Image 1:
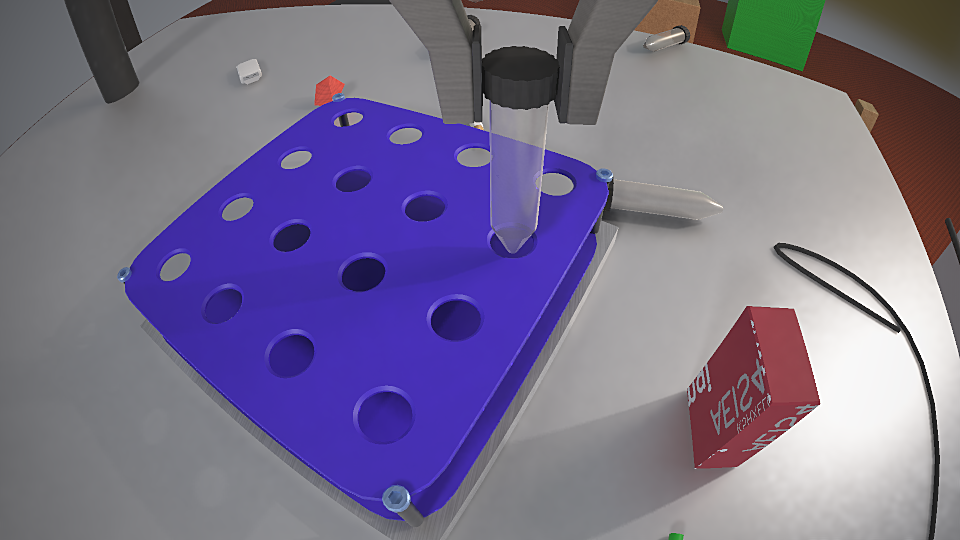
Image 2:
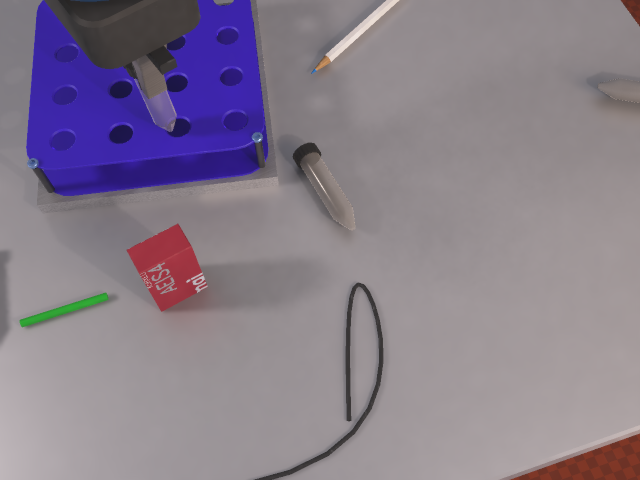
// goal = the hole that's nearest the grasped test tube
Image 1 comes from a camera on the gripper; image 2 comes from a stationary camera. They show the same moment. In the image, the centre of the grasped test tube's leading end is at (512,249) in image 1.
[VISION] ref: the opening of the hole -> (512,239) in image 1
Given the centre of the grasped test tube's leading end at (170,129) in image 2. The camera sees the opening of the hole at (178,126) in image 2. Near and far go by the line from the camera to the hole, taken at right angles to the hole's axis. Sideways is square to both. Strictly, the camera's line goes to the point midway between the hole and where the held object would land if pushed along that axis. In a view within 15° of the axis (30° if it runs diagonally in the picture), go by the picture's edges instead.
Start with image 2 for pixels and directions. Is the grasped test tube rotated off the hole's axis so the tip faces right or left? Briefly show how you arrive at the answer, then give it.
Tip at (170,129)
30 mm back along its center line: (157,99)
If it were straight, that would be at (159,98)
The difference has a component of 2.6 px left
At about 1.75 px/mm, that's 2.6 / 1.75 = 1.5 mm
Its tail end leans asin(1.5 / 30) = 3° that way, so its tip points right
=> right
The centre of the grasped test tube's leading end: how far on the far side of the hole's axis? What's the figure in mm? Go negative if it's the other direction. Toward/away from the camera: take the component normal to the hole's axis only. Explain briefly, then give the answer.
Image 2: tip at (170,129), hole at (178,126)
Image 1: tip at (512,249), hole at (512,239)
Let g be the gap along the axis, d the offset away from image 2's camera, and s the offset to the right in image 2
s ≈ -5.1 mm
In image 2 it looks -0.4 mm out along the axis: 0.63 g + 0.78 d + 0.01 s = -0.4
In image 1 it looks 0.2 mm across the axis (right is positive): -0.97 d + 0.23 s = 0.2
Solving: g = 1.2 mm, d = -1.4 mm
=> -1.4
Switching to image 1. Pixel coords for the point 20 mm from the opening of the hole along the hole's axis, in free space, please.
(513,194)
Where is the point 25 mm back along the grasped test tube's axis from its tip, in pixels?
(515,192)
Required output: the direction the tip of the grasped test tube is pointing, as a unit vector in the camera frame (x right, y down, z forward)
[0.02, 0.60, 0.80]
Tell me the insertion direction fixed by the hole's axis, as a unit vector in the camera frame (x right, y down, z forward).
[0.02, 0.64, 0.77]
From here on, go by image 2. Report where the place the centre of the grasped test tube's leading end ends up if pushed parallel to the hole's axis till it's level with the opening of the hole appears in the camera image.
(170,130)
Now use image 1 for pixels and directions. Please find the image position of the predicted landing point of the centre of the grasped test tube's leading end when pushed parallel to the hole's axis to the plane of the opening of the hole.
(512,251)
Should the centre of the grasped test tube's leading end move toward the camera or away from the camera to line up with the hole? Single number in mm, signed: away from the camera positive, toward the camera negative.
5.3
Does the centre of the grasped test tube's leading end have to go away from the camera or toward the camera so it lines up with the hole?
away
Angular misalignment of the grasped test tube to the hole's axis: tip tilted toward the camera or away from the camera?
away
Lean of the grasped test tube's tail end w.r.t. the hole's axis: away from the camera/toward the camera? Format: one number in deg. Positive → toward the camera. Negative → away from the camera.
3
